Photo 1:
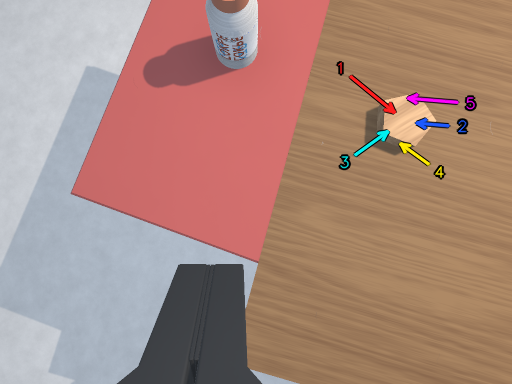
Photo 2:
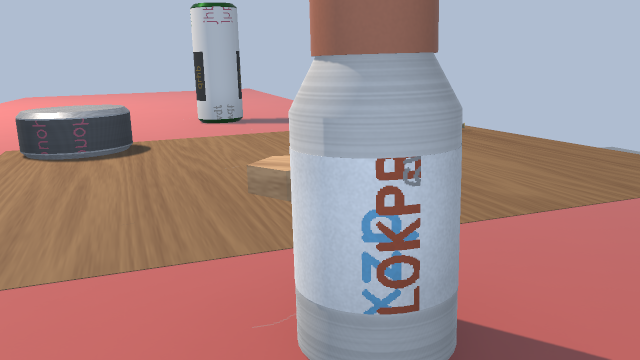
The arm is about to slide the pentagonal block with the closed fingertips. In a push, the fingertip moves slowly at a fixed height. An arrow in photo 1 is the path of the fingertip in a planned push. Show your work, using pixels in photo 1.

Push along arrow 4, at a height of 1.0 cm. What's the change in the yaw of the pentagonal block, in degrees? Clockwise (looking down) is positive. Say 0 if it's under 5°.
Center of mass: (403, 121)
Path: (428, 163) to (401, 144)
Looking along the push, its line passes 1.9 cm left of the center of mass.
Pushing on the left turns it clockwise.
Answer: 22
